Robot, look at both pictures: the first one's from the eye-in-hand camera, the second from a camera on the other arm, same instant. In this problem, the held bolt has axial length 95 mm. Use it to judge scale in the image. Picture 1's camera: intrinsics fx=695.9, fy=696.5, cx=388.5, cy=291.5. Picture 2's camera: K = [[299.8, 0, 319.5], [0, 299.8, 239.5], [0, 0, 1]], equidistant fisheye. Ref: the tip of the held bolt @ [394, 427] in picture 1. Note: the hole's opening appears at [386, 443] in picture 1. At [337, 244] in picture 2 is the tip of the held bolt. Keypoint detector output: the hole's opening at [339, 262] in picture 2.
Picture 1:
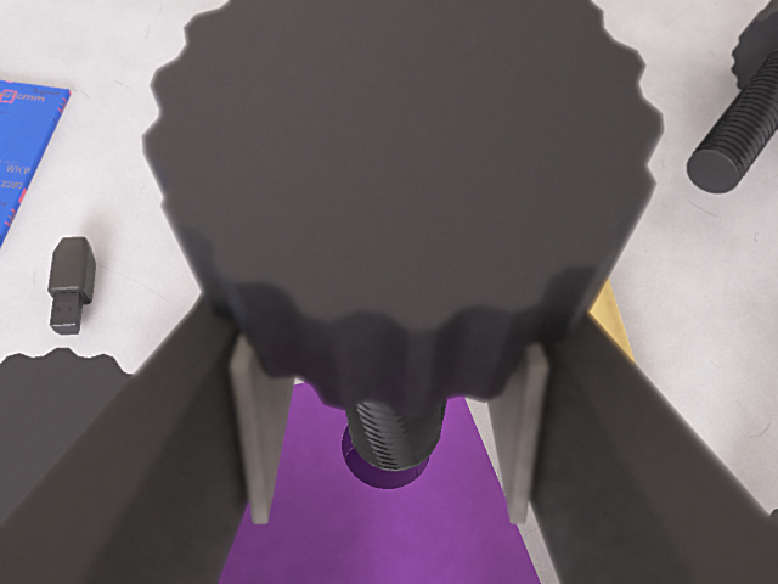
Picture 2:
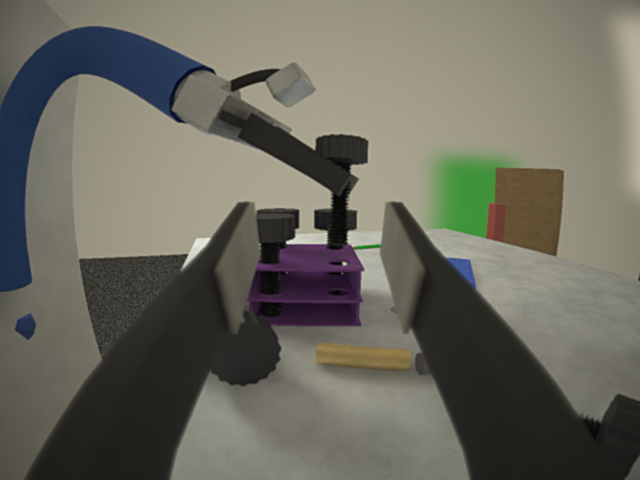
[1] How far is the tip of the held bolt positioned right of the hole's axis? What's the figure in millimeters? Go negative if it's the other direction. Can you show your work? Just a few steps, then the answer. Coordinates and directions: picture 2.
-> Bottom at [337, 244], hole at [339, 262]
Gap along the axis ≈ 17.3 mm
Pushed straight in, it lands at [337, 262]
Its miss has a component of 1.8 px left
Scale that way ≈ 1.08 px/mm
Offset = 1.8 / 1.08 = 1.7 mm
Answer: -1.7
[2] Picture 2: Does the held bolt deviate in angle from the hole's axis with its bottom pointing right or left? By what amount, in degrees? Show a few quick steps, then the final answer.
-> Bottom at [337, 244]
50 mm back along its center line: [340, 189]
If it were straight, that would be at [338, 188]
The difference has a component of 1.3 px right
At about 1.12 px/mm, that's 1.3 / 1.12 = 1.2 mm
Its upper end leans asin(1.2 / 50) = 1° that way, so its bottom points left
Answer: 1 degree left
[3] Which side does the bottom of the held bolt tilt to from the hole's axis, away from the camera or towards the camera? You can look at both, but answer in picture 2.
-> Towards
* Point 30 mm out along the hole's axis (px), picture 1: [397, 398]
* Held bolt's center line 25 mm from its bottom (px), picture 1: [395, 382]
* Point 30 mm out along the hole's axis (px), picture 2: [339, 230]
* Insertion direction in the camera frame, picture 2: [-0.01, 0.98, 0.18]
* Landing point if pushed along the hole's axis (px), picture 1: [388, 450]
